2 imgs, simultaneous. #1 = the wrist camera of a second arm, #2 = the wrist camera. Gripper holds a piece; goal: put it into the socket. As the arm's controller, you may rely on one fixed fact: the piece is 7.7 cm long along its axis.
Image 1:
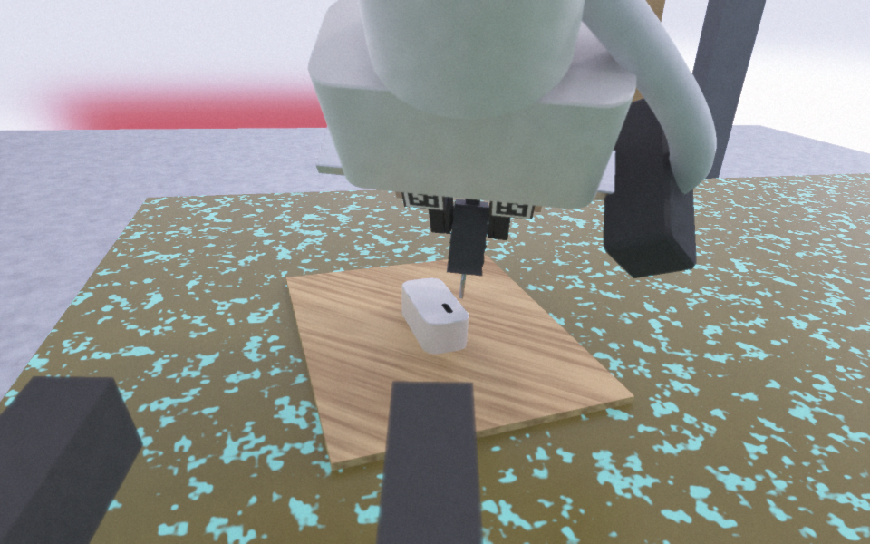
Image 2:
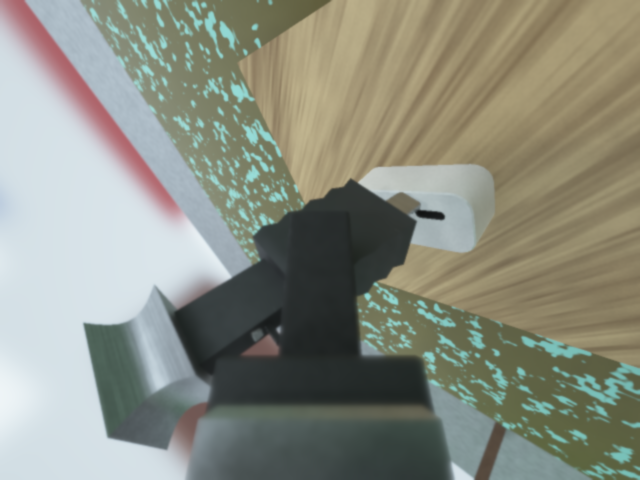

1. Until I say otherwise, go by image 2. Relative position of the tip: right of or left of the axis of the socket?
Left

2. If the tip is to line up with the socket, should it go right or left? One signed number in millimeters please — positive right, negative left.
7

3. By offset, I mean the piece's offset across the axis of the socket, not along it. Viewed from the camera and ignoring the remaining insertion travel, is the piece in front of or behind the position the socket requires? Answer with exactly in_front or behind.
in_front

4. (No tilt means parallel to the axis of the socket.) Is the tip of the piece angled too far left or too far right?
Too far right

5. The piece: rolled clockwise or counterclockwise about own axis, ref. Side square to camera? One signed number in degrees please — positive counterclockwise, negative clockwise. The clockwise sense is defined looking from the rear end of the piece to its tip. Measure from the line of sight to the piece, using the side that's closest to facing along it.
32

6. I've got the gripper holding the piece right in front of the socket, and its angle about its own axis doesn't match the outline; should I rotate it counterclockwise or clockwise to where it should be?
Rotate it 23° counterclockwise.
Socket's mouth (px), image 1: (447, 308)
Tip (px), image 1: (461, 296)
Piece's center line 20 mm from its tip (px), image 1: (466, 255)
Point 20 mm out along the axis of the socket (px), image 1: (449, 269)
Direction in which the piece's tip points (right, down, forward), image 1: [-0.10, 0.96, 0.24]
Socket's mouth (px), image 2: (429, 214)
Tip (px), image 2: (410, 199)
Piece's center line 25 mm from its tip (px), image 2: (345, 242)
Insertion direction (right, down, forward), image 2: [0.64, -0.62, 0.45]
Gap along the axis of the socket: 4 mm
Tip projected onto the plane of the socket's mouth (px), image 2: (416, 192)
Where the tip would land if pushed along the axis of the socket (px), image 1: (460, 303)
